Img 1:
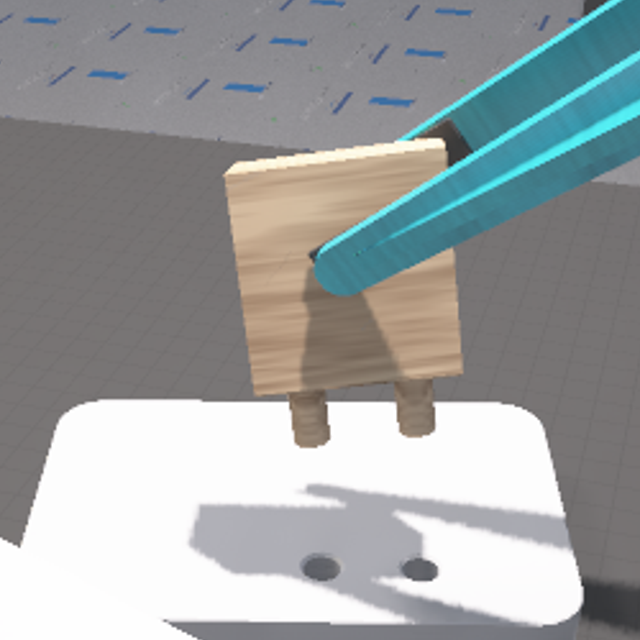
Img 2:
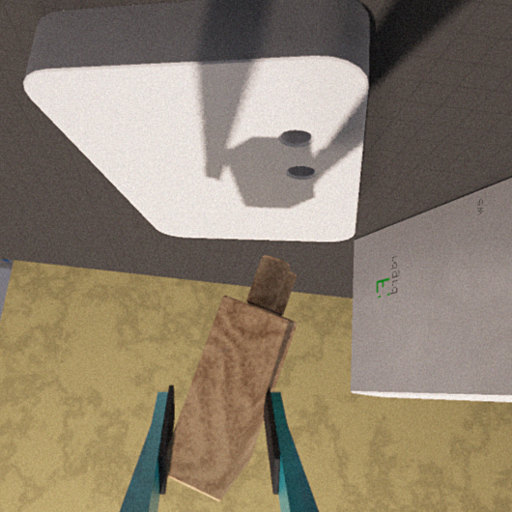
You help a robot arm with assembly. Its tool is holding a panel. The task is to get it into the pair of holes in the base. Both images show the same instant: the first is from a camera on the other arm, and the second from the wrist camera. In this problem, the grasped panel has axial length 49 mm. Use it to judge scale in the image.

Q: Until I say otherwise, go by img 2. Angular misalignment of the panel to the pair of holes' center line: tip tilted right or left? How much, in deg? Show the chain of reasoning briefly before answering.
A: Tip at (281, 265)
30 mm back along its center line: (238, 385)
If it were straight, that would be at (272, 395)
The difference has a component of 35.6 px left
At about 4.4 px/mm, that's 35.6 / 4.4 = 8.1 mm
Its tail end leans asin(8.1 / 30) = 16° that way, so its tip points right
Answer: 16° right
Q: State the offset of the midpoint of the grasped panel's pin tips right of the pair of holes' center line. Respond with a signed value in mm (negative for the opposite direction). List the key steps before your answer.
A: Tip at (281, 265), pair of holes at (298, 157)
Gap along the axis ≈ 27.7 mm
Pushed straight in, it lands at (288, 160)
Its miss has a component of 10.4 px left
Scale that way ≈ 3.99 px/mm
Offset = 10.4 / 3.99 = 2.6 mm
Answer: -2.6
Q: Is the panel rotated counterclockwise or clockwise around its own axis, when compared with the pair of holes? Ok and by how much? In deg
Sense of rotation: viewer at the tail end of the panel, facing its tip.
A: 1° clockwise
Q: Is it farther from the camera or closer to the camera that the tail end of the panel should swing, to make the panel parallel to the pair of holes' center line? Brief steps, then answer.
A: If it were straight, the panel would be seen about 75° from end-on
It's seen about 85° from end-on
Its tail end leans 85 - 75 = 10° farther from the camera, so its tip points closer to the camera
Answer: closer
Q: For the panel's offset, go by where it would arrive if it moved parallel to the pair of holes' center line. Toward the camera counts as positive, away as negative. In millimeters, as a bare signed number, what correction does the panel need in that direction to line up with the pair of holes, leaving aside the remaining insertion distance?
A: 2.4
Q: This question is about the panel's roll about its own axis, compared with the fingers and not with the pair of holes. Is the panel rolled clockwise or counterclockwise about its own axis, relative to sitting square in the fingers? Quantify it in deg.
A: 13° counterclockwise
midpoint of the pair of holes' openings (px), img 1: (371, 567)
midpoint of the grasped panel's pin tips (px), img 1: (364, 438)
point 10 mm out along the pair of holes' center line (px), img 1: (373, 525)
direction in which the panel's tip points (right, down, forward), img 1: [0.13, 0.92, 0.36]
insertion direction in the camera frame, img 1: [0.02, 0.79, 0.62]
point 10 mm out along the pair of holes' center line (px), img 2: (296, 193)
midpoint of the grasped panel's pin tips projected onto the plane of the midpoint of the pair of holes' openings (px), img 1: (360, 557)
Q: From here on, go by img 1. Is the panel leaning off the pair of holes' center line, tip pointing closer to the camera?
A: yes
